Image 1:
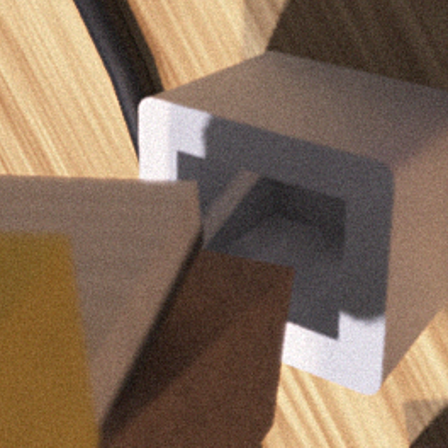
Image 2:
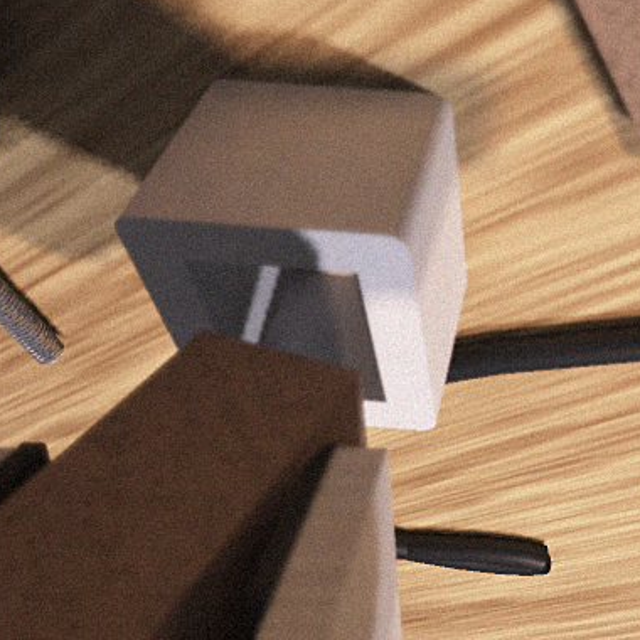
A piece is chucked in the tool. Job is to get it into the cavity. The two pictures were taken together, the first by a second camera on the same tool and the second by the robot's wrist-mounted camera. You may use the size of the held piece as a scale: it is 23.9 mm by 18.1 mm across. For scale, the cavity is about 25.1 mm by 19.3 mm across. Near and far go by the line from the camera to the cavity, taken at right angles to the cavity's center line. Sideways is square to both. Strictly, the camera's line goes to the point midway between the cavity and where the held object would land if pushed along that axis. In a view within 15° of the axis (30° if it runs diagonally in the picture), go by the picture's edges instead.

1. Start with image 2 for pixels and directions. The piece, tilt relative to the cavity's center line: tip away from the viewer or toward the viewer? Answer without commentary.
Away

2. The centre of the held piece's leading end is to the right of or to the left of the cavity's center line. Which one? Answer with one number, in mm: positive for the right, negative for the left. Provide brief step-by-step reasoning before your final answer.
Tip at (295, 432), cavity at (294, 337)
Gap along the axis ≈ 12.3 mm
Pushed straight in, it lands at (328, 342)
Its miss has a component of 33.3 px to the right
Scale that way ≈ 8.61 px/mm
Offset = 33.3 / 8.61 = 3.9 mm
Final answer: 3.9

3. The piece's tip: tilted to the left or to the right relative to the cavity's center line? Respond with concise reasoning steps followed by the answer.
Tip at (295, 432)
20 mm back along its center line: (166, 589)
If it were straight, that would be at (225, 625)
The difference has a component of 69.1 px to the left
At about 11.72 px/mm, that's 69.1 / 11.72 = 5.9 mm
Its tail end leans asin(5.9 / 20) = 17° that way, so its tip points to the right
Final answer: Right

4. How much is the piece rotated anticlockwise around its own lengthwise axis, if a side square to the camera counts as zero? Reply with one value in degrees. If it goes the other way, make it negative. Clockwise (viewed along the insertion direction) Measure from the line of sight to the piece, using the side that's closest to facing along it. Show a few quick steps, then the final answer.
Across its tip, its midline runs from (228, 412) to (366, 452)
Square to the camera, that would run from (232, 384) to (358, 479)
So it's rolled about 33° anticlockwise
Final answer: 33
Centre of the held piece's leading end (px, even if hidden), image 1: (185, 324)
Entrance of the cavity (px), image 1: (256, 243)
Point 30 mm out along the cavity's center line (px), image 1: (52, 393)
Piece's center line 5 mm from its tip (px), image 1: (162, 342)
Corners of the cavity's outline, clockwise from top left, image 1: (176, 149), (346, 200), (338, 341), (177, 281)
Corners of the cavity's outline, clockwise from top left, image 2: (183, 259), (357, 273), (387, 402), (242, 390)
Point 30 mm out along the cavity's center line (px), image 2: (191, 594)
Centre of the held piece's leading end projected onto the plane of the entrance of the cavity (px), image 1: (252, 271)

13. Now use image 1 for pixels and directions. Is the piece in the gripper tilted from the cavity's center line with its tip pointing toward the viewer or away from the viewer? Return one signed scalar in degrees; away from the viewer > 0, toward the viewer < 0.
19

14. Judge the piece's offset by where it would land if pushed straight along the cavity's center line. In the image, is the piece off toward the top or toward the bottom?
Bottom
